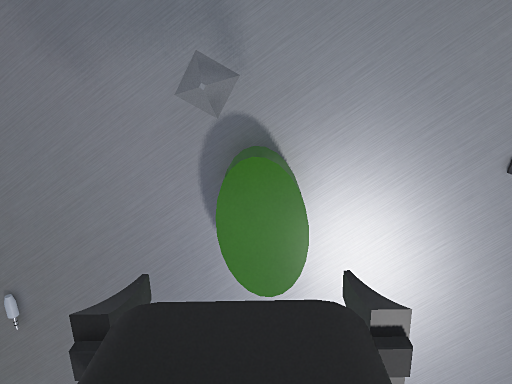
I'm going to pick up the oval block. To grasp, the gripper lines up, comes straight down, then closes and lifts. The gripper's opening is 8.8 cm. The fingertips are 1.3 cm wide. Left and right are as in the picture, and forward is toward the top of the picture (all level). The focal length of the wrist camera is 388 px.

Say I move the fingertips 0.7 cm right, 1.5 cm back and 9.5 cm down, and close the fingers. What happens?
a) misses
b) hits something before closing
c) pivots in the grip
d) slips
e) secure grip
a
